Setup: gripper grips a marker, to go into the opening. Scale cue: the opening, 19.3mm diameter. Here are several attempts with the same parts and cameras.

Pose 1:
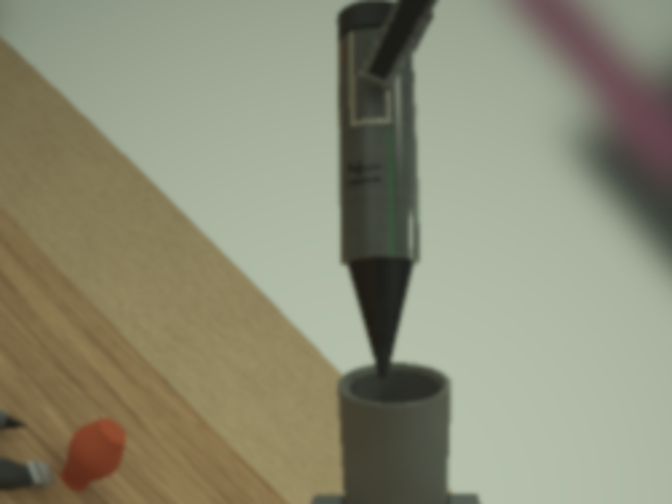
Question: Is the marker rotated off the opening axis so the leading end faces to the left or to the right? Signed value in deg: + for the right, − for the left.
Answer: 0
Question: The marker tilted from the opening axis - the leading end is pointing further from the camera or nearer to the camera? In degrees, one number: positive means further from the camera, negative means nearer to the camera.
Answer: -20
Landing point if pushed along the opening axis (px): (383, 379)

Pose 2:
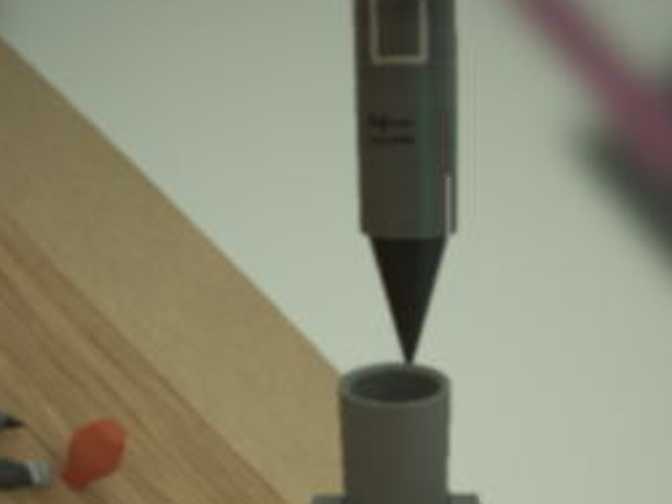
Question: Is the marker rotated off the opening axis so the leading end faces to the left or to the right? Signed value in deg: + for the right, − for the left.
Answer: 0
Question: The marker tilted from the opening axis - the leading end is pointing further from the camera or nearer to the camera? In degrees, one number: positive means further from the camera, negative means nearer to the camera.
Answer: -1
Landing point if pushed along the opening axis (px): (409, 407)

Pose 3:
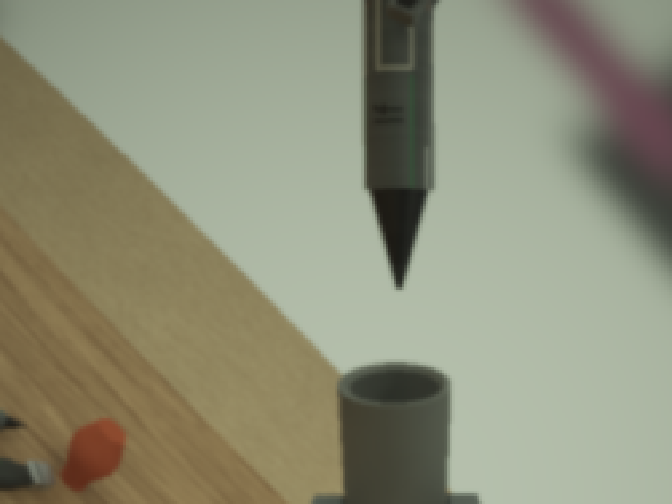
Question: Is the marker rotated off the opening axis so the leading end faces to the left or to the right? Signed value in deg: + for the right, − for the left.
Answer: -1
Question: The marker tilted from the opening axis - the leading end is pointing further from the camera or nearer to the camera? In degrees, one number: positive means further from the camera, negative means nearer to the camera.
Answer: -10
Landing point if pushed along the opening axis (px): (399, 337)

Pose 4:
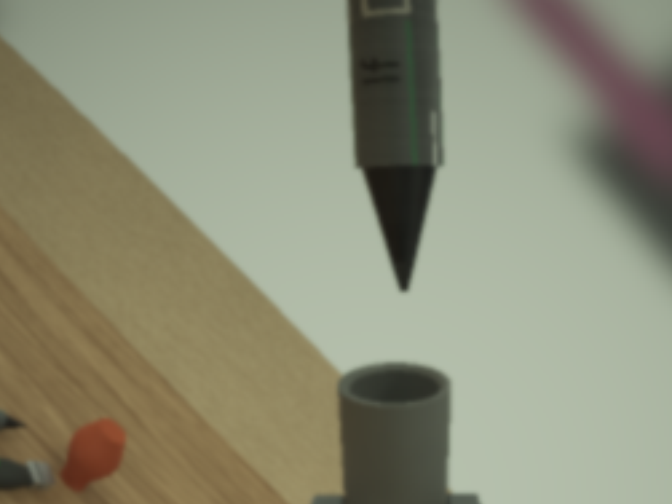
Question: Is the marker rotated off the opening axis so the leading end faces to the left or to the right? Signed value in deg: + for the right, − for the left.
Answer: 1
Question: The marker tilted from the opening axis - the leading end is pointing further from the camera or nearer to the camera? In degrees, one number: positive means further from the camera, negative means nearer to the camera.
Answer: -6
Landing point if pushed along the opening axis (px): (404, 384)

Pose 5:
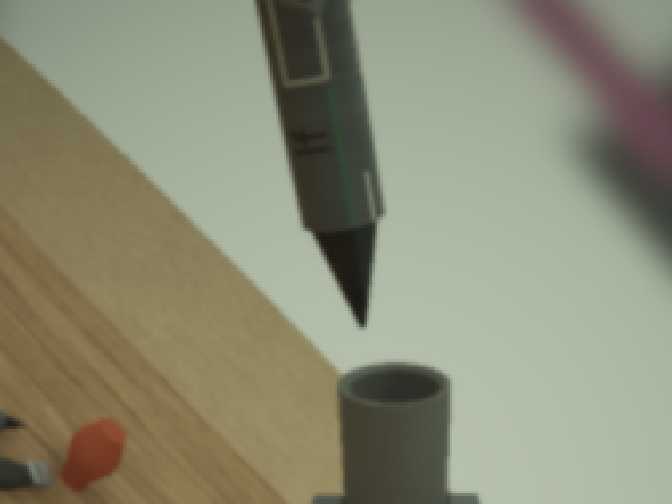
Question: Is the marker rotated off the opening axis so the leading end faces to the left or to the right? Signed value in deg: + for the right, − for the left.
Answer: 7
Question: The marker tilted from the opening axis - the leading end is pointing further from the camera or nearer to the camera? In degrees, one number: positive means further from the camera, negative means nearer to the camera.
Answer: 7
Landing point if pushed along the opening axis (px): (364, 367)

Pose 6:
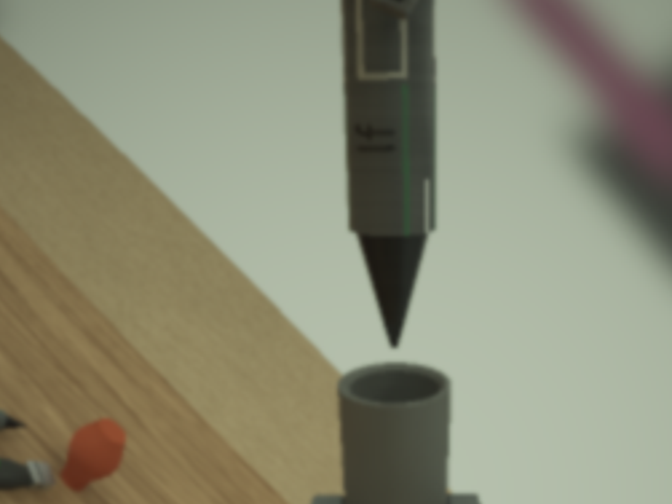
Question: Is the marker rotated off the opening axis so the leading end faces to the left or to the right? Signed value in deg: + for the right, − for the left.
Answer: 0
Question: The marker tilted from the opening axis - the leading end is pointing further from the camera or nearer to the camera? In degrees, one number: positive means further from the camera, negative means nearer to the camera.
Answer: 0
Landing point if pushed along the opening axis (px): (394, 382)

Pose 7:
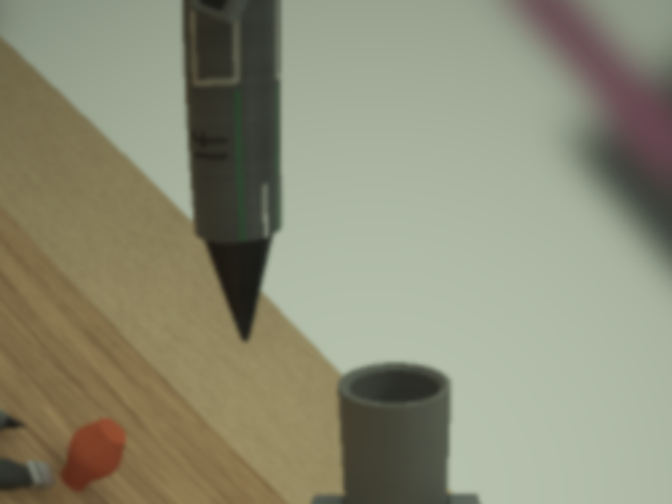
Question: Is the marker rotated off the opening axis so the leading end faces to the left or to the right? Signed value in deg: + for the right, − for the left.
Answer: -3
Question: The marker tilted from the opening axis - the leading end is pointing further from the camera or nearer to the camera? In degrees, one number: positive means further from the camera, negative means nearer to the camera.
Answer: 9
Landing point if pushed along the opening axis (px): (250, 384)

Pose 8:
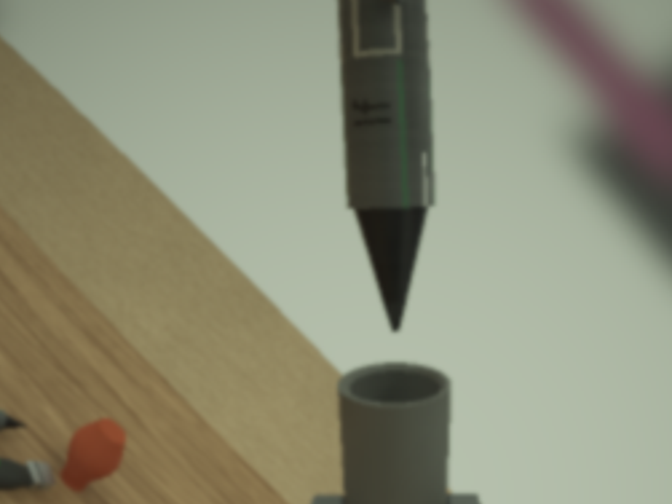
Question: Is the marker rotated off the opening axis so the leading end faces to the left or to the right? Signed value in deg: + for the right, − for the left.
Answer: 1
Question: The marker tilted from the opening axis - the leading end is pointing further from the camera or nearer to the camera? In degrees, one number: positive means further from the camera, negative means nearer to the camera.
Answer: -7
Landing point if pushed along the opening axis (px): (396, 386)
